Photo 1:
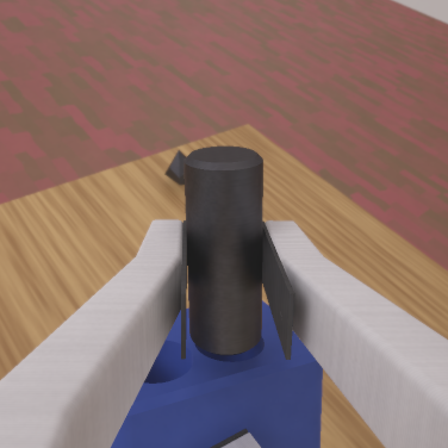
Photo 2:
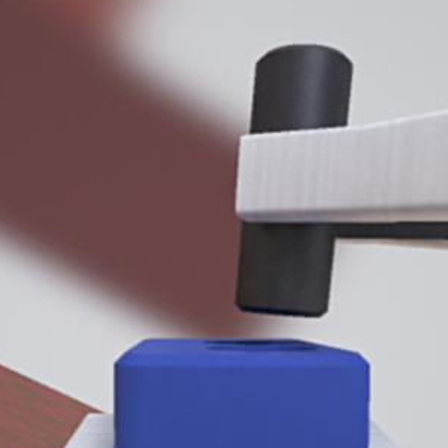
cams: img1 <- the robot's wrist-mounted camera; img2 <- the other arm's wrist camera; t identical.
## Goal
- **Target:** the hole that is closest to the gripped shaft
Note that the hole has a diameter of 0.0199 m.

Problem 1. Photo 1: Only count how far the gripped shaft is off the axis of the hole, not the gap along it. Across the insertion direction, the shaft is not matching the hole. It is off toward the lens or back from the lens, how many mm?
Toward the lens, 7.5 mm.
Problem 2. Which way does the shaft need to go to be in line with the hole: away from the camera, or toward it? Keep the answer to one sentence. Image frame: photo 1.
It needs to go away from the camera.
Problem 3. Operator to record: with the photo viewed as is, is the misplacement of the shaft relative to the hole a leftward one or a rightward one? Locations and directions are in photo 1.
Leftward
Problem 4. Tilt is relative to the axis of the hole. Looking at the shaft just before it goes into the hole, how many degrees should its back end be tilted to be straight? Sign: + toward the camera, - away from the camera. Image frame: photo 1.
-5°
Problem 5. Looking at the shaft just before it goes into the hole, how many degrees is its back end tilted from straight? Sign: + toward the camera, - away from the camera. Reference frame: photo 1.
+5°
